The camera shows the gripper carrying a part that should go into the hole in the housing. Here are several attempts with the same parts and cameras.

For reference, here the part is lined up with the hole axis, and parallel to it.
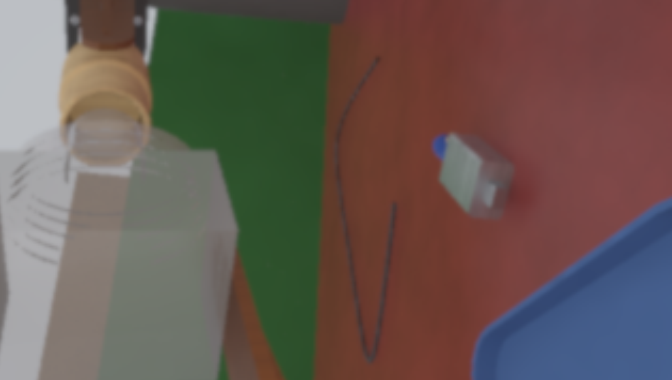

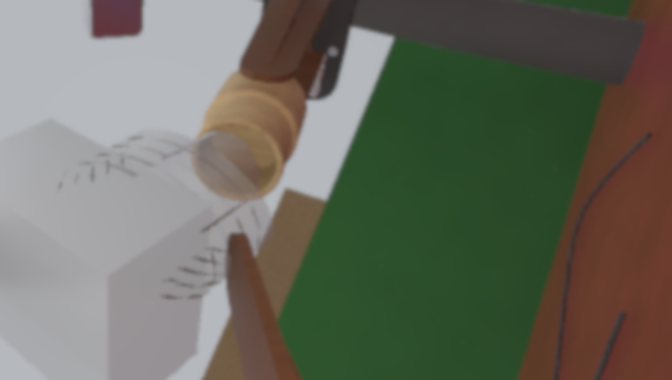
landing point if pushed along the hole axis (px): [236, 148]

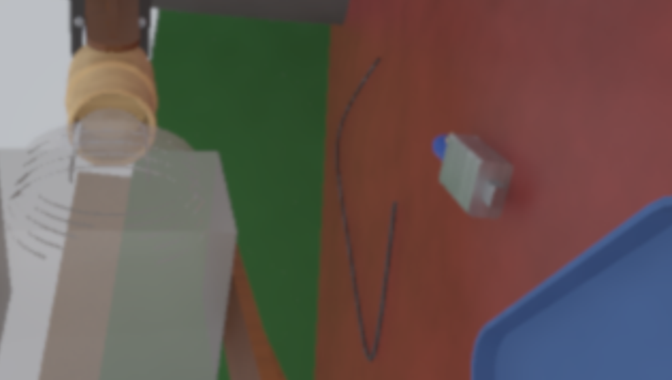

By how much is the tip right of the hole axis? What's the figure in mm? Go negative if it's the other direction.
-0.4
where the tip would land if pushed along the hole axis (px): [110, 124]

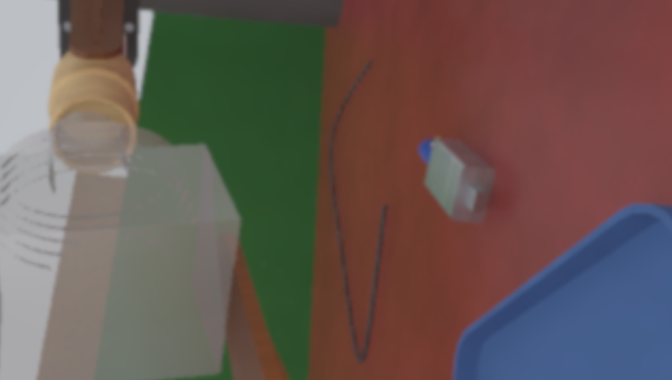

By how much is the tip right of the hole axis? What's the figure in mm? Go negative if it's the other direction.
-2.5
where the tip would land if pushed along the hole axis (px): [85, 125]
